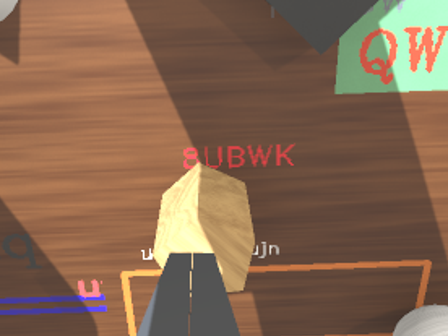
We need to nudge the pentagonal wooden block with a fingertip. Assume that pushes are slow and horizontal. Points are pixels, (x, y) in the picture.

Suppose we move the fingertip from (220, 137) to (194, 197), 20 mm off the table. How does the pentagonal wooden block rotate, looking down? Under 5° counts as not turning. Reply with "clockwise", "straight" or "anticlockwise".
anticlockwise
